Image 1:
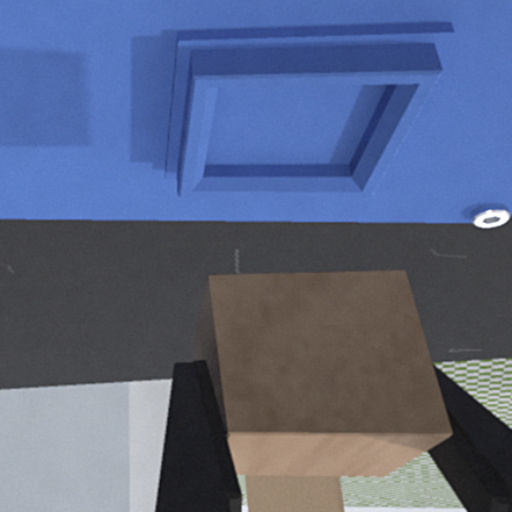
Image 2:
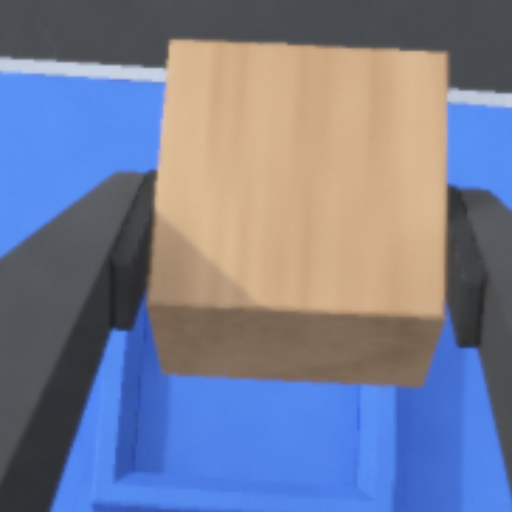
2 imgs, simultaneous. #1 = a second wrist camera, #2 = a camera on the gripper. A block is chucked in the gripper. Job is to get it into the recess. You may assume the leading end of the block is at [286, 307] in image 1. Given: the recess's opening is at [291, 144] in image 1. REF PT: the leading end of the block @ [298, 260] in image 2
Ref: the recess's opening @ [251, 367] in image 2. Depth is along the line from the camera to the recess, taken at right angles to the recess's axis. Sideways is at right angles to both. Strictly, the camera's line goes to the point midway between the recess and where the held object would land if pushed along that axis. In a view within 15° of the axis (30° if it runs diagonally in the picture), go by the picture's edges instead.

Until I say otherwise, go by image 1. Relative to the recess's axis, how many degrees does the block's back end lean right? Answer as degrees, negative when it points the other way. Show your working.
Leading end at [286, 307]
20 mm back along its center line: [313, 450]
If it were straight, that would be at [305, 450]
The difference has a component of 7.6 px right
At about 8.17 px/mm, that's 7.6 / 8.17 = 0.9 mm
Its back end leans asin(0.9 / 20) = 3° that way, so its leading end points left
Answer: 3

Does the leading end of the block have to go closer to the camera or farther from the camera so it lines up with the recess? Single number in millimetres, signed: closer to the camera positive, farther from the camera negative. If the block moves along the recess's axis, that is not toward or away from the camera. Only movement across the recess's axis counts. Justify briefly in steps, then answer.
Image 1: leading end at [286, 307], recess at [291, 144]
Image 2: leading end at [298, 260], recess at [251, 367]
Let g be the gap along the axis, d the offset away from image 1's camera, and s the offset to the right in image 1
s ≈ -4.0 mm
In image 1 it looks 23.5 mm out along the axis: 0.83 g + 0.56 d + 0.01 s = 23.5
In image 2 it looks 10.9 mm out along the axis: 0.29 g + 0.91 d - 0.3 s = 10.9
Solving: g = 27.0 mm, d = 2.1 mm
Answer: 2.1

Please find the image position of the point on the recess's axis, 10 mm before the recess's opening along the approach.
[299, 197]

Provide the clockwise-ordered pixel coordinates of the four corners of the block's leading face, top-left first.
[208, 273], [404, 268], [352, 336], [192, 338]

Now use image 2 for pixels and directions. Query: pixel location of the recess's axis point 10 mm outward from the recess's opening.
[255, 340]

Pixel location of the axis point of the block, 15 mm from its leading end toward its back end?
[301, 199]

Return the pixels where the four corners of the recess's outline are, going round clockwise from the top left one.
[149, 254], [366, 269], [359, 483], [131, 468]

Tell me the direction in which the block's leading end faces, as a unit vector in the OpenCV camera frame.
[-0.01, 0.41, 0.91]

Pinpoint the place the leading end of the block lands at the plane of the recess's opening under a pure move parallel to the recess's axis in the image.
[283, 343]

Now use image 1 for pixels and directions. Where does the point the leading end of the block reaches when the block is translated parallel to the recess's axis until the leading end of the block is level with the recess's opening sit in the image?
[266, 155]

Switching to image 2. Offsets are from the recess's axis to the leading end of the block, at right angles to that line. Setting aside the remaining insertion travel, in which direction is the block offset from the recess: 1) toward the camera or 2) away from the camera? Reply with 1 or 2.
2
